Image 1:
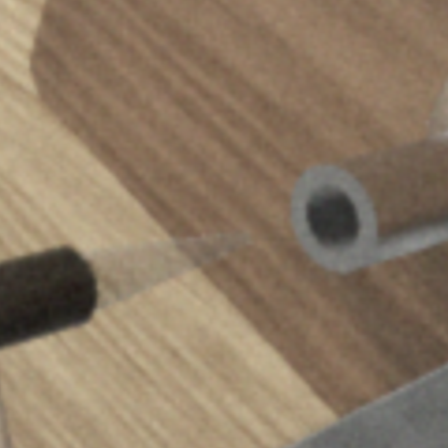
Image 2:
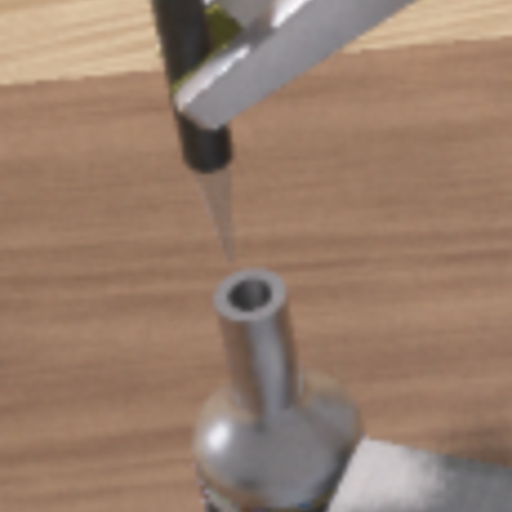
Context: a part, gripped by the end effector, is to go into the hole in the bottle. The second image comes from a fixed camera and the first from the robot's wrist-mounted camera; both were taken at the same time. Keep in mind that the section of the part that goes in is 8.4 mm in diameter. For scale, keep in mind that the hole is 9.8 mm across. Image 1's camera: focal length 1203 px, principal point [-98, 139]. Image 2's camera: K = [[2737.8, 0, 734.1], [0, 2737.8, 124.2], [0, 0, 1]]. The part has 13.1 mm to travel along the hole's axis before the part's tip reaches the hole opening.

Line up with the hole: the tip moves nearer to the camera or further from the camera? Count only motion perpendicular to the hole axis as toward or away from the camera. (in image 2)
further
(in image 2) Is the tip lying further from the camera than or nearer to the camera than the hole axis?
nearer
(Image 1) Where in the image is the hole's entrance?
[332, 218]
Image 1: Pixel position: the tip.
[249, 236]
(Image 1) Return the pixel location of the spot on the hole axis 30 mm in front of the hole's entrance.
[172, 264]
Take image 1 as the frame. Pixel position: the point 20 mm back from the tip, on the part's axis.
[139, 266]
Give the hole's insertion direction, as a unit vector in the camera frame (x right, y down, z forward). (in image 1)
[0.87, -0.17, 0.46]
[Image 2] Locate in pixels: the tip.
[230, 261]
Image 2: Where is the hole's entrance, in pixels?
[250, 294]
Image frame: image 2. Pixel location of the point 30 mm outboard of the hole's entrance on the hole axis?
[231, 197]
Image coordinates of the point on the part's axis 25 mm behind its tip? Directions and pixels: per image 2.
[213, 177]
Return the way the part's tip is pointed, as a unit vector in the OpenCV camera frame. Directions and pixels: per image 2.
[0.02, 0.73, 0.68]
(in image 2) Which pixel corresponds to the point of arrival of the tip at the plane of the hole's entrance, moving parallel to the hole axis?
[238, 302]
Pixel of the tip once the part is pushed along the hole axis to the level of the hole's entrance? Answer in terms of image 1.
[315, 217]
